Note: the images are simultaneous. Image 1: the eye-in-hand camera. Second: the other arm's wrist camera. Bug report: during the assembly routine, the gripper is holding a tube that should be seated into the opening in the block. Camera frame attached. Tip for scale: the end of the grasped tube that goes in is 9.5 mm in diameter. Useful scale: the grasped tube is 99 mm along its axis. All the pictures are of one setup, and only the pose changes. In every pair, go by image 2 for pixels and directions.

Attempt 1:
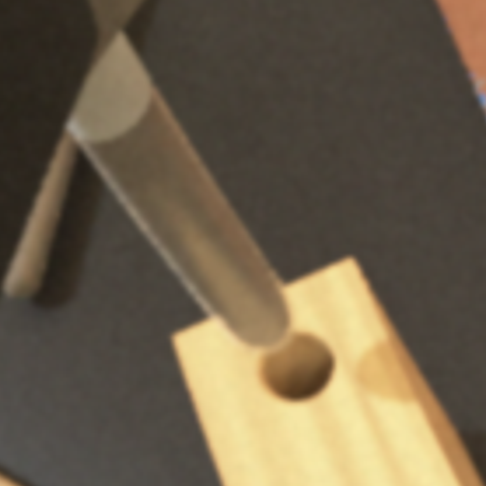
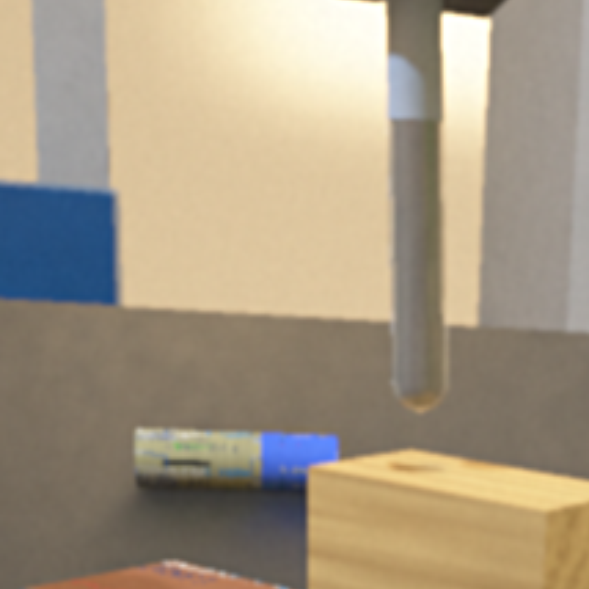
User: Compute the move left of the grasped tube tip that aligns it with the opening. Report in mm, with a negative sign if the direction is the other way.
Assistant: 0.1
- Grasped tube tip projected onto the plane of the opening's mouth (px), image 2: (419, 466)
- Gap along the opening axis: 10.1 mm

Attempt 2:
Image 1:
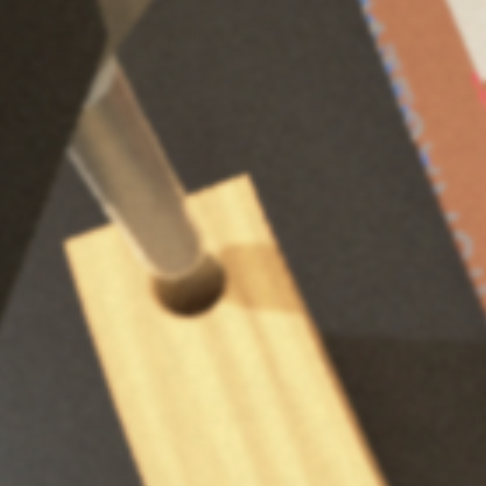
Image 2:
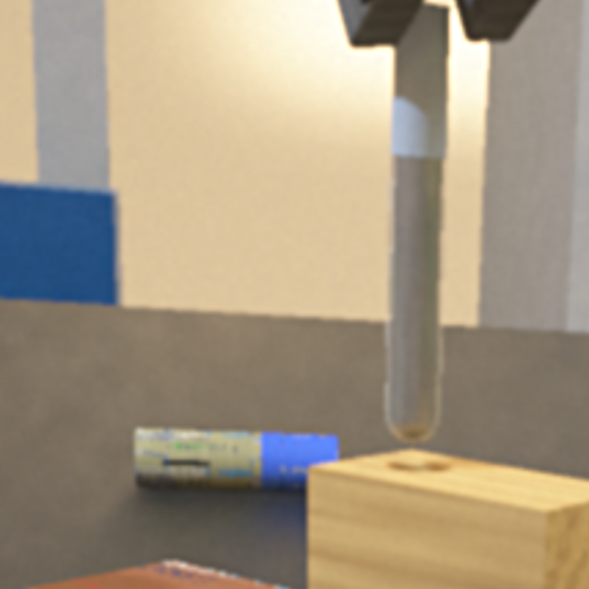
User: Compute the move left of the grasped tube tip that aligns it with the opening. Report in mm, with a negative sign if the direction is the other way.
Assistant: -1.2
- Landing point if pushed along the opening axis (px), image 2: (411, 464)
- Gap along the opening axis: 4.2 mm

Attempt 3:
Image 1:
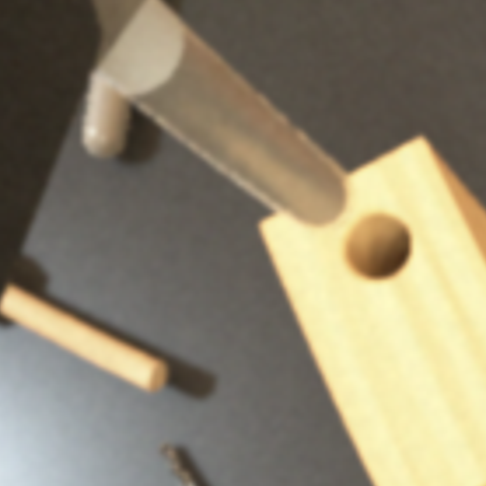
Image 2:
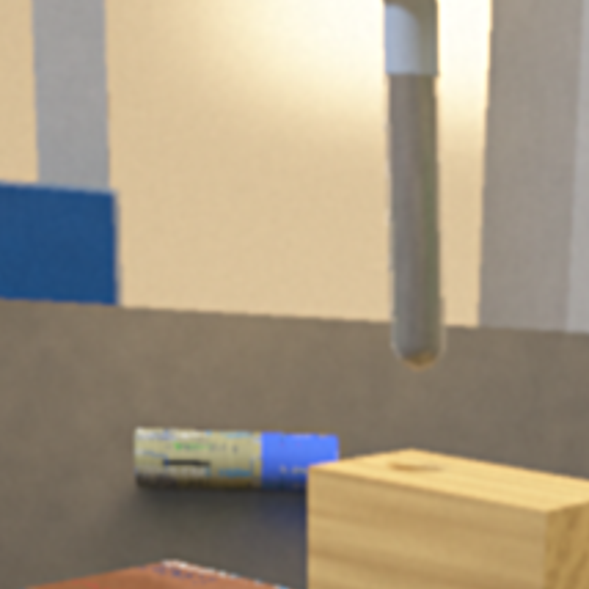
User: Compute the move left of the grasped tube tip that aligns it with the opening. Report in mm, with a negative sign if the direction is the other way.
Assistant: -0.3
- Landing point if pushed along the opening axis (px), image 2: (416, 466)
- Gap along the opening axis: 17.3 mm

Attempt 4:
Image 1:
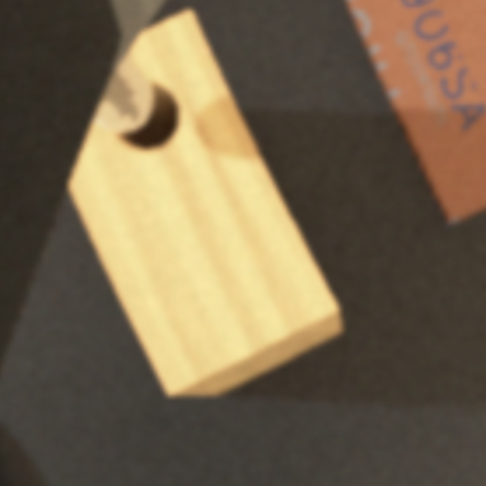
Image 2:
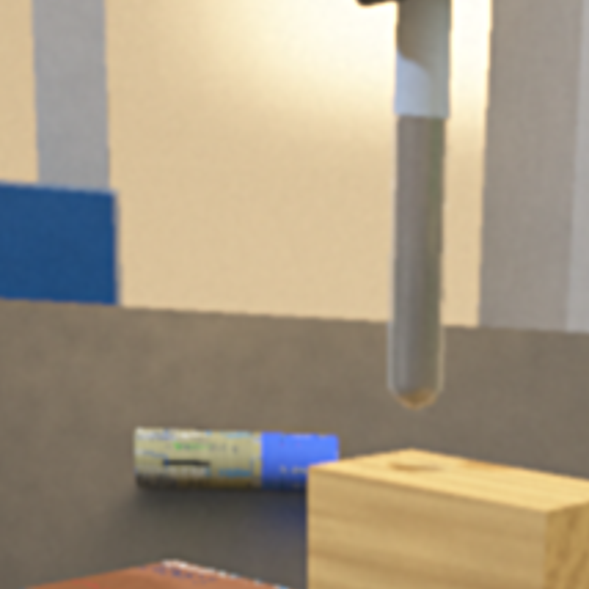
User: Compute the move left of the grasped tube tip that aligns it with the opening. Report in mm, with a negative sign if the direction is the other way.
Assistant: -0.9
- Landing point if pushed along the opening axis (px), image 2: (413, 467)
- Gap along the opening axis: 10.7 mm

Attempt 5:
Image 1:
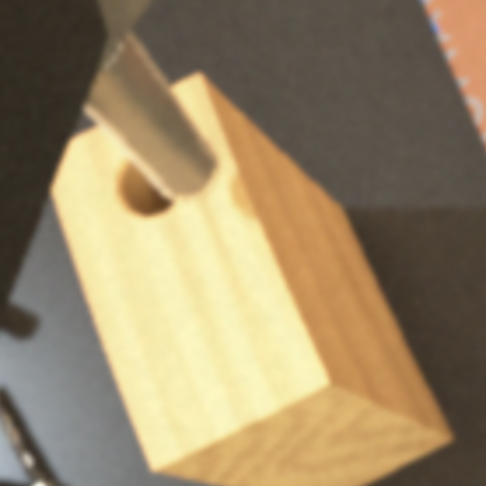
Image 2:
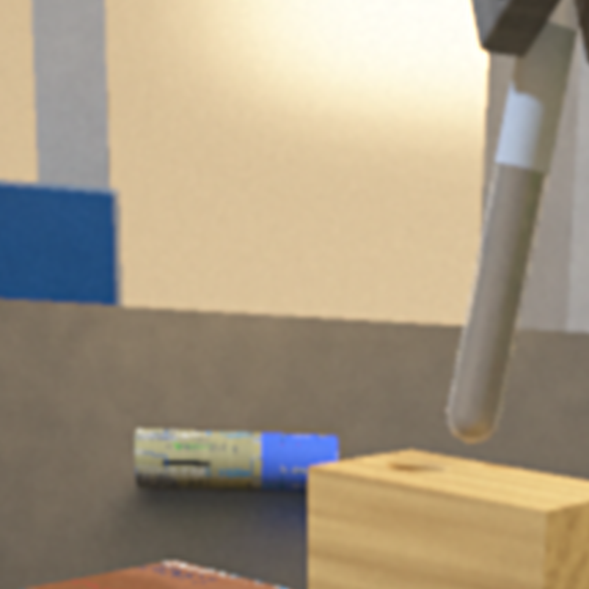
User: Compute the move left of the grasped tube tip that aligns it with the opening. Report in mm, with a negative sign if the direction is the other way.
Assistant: 8.7
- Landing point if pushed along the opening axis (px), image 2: (467, 466)
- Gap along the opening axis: 4.5 mm
